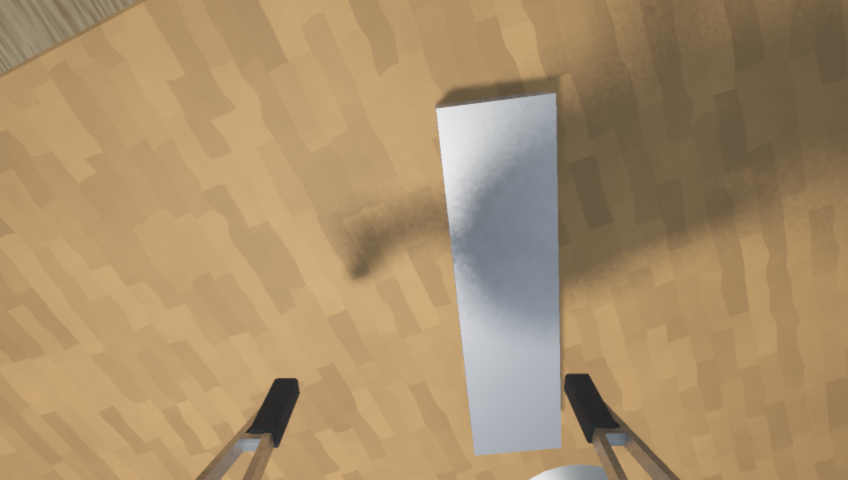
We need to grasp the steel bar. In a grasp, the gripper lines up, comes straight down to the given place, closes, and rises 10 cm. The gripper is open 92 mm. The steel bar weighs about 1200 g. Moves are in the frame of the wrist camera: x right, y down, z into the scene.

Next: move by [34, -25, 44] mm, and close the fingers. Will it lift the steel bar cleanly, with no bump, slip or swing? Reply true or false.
true

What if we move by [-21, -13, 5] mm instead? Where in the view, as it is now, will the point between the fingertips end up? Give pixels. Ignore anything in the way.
[372, 342]
